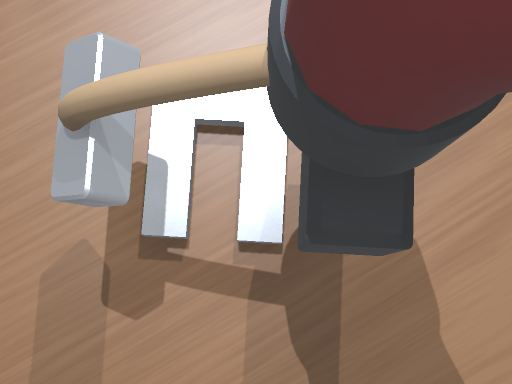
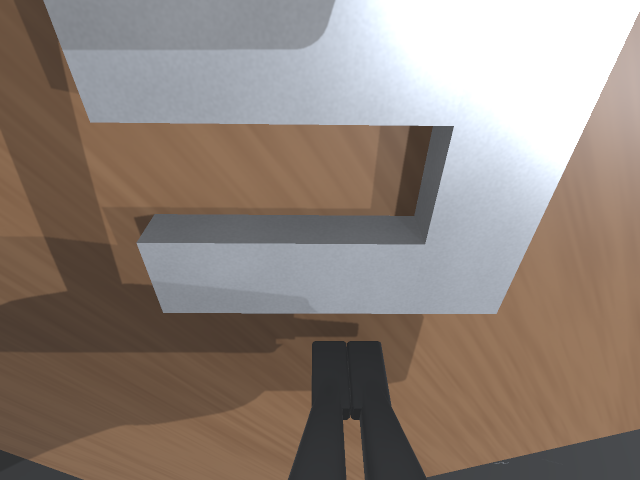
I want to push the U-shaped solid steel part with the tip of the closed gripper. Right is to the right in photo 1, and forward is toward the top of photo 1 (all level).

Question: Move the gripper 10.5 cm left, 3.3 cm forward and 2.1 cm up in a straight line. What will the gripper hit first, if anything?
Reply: The U-shaped solid steel part
